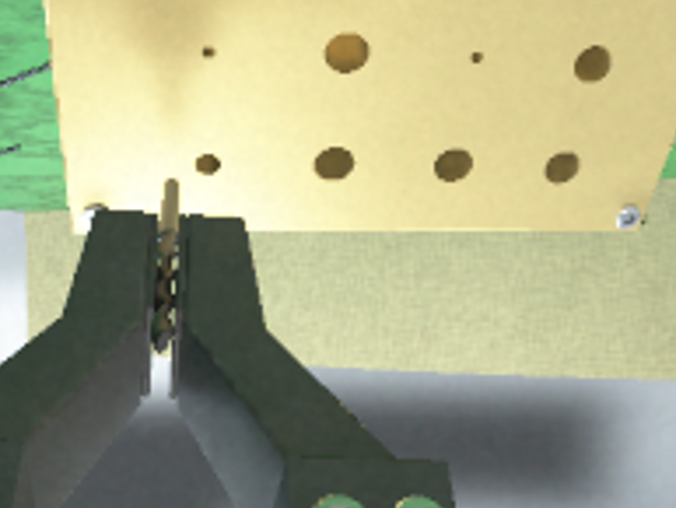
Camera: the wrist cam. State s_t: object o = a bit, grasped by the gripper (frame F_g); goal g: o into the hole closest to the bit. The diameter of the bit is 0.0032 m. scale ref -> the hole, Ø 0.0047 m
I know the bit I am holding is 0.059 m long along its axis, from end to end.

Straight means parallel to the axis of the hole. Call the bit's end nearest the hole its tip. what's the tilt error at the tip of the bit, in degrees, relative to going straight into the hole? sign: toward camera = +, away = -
-20°
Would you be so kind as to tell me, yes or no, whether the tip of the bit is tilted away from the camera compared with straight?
Yes
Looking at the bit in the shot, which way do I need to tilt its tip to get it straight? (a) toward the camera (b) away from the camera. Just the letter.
a
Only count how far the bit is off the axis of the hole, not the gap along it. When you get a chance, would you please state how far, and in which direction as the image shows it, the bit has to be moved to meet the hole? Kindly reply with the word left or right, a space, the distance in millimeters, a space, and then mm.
right 6.7 mm
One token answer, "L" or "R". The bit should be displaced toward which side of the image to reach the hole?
R
